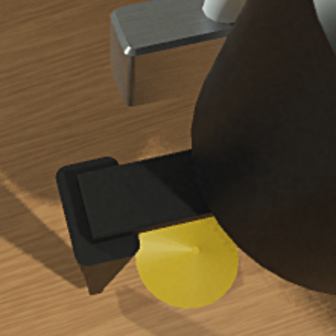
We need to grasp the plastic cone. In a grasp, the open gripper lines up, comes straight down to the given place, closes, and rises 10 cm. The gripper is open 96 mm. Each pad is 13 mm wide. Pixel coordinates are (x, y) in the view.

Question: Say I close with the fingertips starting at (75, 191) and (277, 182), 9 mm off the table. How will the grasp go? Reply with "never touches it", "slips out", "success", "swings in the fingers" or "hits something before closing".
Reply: never touches it
